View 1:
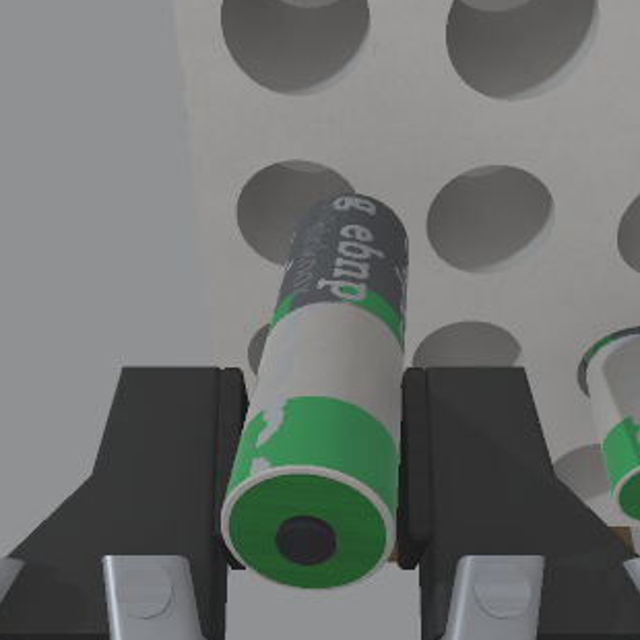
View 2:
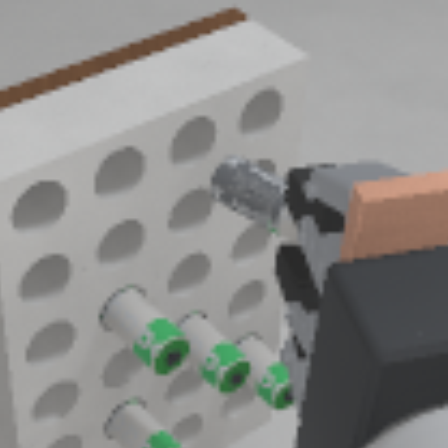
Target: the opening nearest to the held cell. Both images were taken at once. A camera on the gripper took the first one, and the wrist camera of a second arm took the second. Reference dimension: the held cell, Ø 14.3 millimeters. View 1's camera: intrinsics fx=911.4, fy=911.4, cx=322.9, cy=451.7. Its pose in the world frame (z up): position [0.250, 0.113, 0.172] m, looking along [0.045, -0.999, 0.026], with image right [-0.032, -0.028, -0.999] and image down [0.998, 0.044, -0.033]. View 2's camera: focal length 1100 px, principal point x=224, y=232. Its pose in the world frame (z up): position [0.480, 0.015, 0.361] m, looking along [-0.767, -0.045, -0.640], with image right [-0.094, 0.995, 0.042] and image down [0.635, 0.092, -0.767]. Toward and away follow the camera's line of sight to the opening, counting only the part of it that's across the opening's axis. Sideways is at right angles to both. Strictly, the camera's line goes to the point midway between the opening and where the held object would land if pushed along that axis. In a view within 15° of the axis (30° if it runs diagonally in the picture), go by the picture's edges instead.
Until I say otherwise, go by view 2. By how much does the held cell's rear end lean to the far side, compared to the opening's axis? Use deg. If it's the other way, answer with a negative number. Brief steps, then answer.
If it were straight, the held cell would be seen about 53° from end-on
It's seen about 56° from end-on
Its rear end leans 56 - 53 = 3° to the far side, so its leading end points to the near side
Answer: 3

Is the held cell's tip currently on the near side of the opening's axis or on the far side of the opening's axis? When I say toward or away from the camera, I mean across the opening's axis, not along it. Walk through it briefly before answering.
View 2: leading end at x=226, y=177, opening at x=193, y=143
View 1: leading end at x=350, y=247, opening at x=299, y=217
Let g be the gap along the axis, d the offset away from view 2's camera, and s the offset downward in view 2
s ≈ 2.1 mm
In view 2 it looks 13.4 mm out along the axis: 0.77 g + 0.64 d = 13.4
In view 1 it looks 2.8 mm out along the axis: 0.56 g - 0.61 d + 0.56 s = 2.8
Solving: g = 11.1 mm, d = 7.6 mm
Answer: far side

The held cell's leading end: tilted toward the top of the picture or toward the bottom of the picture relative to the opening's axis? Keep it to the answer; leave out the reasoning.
down

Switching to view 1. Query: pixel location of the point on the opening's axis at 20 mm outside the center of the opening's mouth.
x=289, y=313

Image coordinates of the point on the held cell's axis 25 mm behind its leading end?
x=333, y=361

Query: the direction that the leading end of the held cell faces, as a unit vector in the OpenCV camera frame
[0.09, -0.64, 0.76]

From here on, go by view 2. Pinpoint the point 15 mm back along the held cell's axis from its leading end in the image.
x=265, y=198

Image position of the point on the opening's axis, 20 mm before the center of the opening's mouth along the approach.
x=237, y=177

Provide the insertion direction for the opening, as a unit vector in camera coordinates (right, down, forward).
[-0.63, -0.52, 0.58]

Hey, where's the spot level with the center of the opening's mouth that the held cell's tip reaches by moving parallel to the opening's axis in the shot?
x=201, y=158

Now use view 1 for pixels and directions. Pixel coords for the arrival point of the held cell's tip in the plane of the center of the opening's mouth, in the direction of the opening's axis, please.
x=352, y=196

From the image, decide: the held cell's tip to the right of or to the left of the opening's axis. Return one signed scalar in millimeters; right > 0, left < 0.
6.8

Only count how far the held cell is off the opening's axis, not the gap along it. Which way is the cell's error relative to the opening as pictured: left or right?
Right
